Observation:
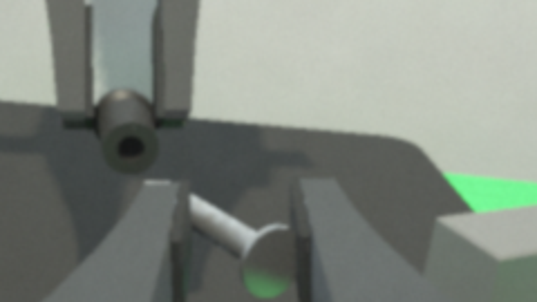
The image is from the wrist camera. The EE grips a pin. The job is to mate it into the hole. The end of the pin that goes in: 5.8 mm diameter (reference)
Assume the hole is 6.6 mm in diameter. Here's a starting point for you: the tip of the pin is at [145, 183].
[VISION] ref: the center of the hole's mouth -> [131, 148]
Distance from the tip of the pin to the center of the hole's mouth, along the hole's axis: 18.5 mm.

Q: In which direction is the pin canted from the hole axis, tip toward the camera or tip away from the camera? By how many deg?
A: 0°
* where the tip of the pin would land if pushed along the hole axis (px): [137, 152]
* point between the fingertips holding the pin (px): [240, 212]
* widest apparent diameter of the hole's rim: 28 px
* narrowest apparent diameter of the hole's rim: 26 px
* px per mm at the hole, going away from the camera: 3.9
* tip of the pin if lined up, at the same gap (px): [138, 180]

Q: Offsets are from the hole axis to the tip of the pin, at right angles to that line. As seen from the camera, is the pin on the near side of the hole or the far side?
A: far

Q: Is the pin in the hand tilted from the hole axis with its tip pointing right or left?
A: left

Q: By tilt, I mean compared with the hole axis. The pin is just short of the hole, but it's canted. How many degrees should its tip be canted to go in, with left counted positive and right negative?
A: -21°
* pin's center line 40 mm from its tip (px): [244, 244]
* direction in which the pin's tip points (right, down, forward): [-0.58, -0.20, 0.79]

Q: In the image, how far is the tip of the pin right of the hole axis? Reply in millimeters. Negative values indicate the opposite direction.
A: +1.2

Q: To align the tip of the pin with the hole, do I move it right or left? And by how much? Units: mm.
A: left, 1.2 mm
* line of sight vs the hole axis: 22°
